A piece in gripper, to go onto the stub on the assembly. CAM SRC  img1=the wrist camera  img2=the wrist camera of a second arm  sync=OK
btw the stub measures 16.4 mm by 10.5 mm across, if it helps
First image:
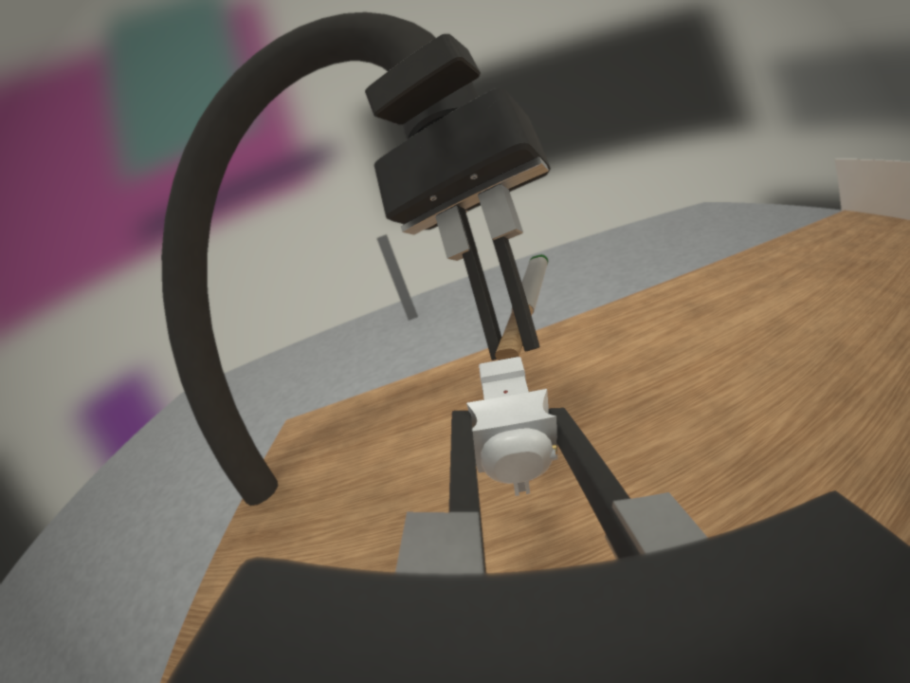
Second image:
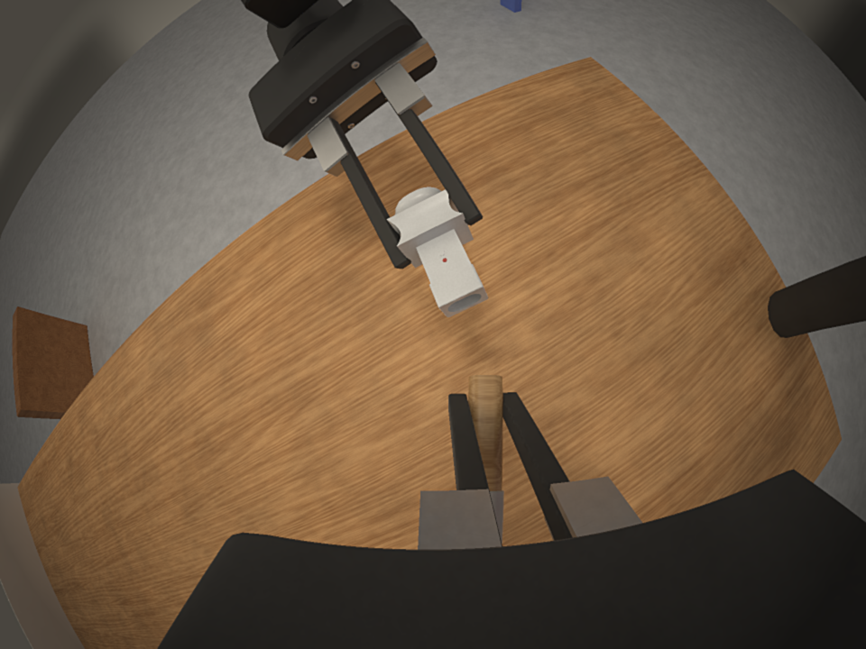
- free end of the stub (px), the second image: (485, 377)
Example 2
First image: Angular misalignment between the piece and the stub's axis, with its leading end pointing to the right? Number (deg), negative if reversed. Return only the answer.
-17
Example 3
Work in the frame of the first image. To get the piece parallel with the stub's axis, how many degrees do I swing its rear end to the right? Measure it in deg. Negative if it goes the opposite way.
-17
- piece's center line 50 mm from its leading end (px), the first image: (513, 435)
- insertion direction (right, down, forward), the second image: [-0.04, 0.92, -0.38]
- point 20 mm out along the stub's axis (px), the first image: (499, 376)
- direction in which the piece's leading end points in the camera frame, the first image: [0.00, -0.49, 0.87]
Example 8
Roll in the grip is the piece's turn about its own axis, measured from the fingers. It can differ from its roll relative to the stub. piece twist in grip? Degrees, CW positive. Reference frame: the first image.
-11°
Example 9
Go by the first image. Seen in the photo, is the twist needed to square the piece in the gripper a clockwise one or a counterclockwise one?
It's a clockwise twist.
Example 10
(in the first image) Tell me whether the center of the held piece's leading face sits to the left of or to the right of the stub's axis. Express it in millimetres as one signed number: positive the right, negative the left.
0.5
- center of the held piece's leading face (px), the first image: (501, 372)
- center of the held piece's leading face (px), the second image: (464, 303)
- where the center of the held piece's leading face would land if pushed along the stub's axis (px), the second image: (464, 370)
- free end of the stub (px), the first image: (507, 355)
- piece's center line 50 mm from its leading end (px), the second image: (429, 225)
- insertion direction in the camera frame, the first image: [0.33, -0.61, 0.72]
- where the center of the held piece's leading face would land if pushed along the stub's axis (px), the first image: (514, 336)
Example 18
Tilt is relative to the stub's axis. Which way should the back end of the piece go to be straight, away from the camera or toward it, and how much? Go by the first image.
Away from the camera, 14 degrees.
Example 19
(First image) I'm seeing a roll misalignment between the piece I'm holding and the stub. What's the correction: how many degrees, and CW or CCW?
14° CCW
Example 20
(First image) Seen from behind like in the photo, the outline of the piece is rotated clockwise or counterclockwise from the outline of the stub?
clockwise
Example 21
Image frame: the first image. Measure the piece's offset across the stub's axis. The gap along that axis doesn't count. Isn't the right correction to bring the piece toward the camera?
No
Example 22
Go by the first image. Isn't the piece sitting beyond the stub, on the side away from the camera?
No
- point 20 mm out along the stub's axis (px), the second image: (485, 338)
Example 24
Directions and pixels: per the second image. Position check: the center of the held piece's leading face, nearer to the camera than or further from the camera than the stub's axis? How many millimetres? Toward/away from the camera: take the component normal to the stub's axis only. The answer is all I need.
nearer, 13.7 mm
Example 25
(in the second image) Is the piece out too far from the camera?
No
